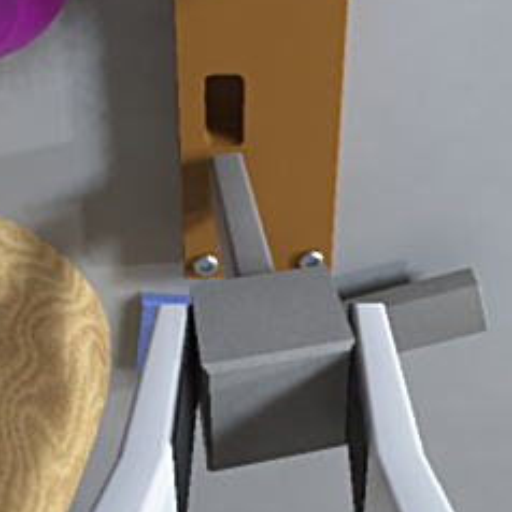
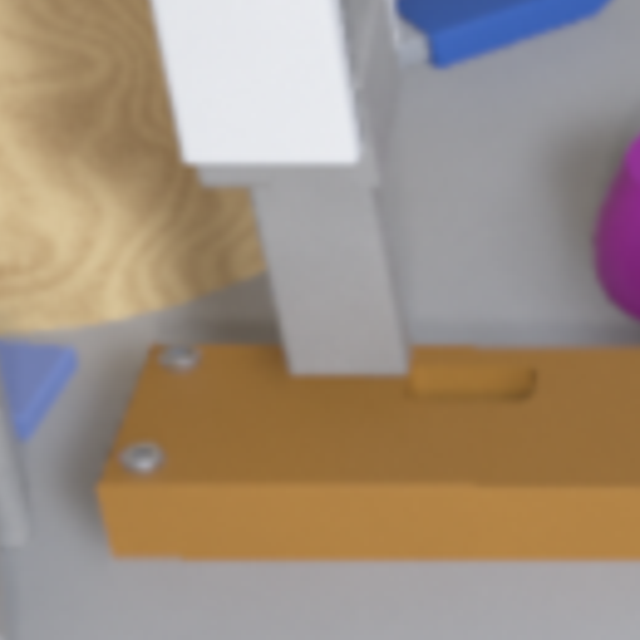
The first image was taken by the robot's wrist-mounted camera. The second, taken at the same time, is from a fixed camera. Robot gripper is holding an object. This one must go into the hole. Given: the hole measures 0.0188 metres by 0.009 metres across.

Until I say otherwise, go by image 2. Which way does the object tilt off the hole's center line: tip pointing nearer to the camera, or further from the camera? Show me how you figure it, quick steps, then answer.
Tip at (351, 361)
30 mm back along its center line: (317, 200)
If it were straight, that would be at (320, 184)
The difference has a component of 14.3 px nearer to the camera
At about 3.64 px/mm, that's 14.3 / 3.64 = 3.9 mm
Its rear end leans asin(3.9 / 30) = 7° that way, so its tip points further from the camera
Answer: further
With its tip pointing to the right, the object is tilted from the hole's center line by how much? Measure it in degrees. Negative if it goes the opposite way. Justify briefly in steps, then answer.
Tip at (351, 361)
30 mm back along its center line: (317, 200)
If it were straight, that would be at (320, 184)
The difference has a component of 4.9 px to the left
At about 7.34 px/mm, that's 4.9 / 7.34 = 0.7 mm
Its rear end leans asin(0.7 / 30) = 1° that way, so its tip points to the right
Answer: +1
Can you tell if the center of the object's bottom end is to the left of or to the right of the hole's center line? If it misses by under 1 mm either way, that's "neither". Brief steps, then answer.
Tip at (351, 361), hole at (471, 383)
Gap along the axis ≈ 3.9 mm
Pushed straight in, it lands at (355, 383)
Its miss has a component of 114.7 px to the left
Scale that way ≈ 6.98 px/mm
Offset = 114.7 / 6.98 = 16.4 mm
Answer: left
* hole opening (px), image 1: (224, 111)
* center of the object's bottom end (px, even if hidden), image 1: (226, 183)
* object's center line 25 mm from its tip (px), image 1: (244, 259)
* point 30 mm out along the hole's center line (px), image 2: (445, 208)
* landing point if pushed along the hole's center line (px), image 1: (226, 173)
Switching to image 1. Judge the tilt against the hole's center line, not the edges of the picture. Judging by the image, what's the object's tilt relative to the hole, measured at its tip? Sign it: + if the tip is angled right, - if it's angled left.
-8°
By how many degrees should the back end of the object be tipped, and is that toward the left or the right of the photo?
8°, toward the left.
